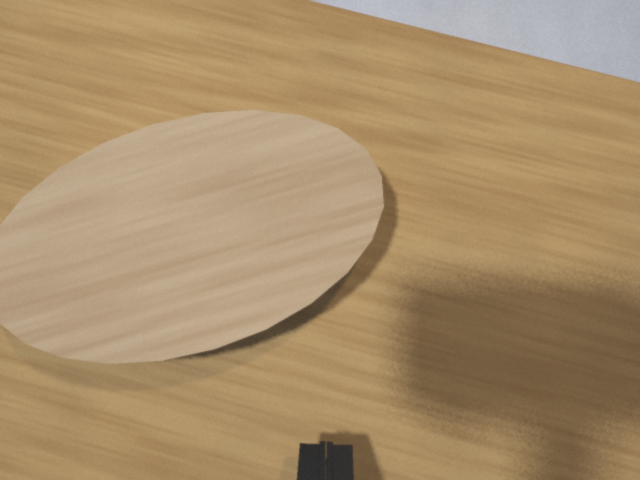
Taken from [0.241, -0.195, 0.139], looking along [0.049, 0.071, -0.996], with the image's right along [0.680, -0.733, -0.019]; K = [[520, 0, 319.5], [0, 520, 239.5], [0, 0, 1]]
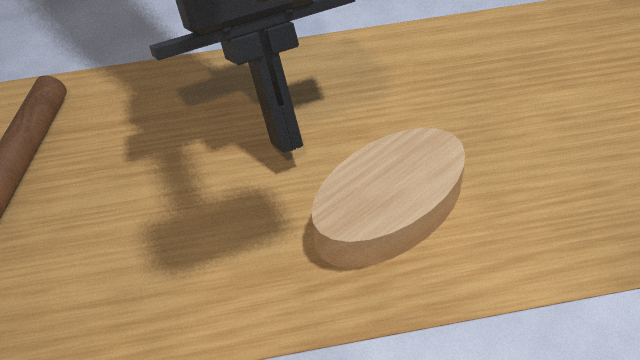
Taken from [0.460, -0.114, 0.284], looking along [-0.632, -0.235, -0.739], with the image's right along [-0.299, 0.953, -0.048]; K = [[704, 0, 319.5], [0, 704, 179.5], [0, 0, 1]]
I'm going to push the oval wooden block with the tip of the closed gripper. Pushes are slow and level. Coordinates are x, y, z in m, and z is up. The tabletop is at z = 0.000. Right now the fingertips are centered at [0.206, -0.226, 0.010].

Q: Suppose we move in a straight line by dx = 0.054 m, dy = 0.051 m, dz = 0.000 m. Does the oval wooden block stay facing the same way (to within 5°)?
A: No.
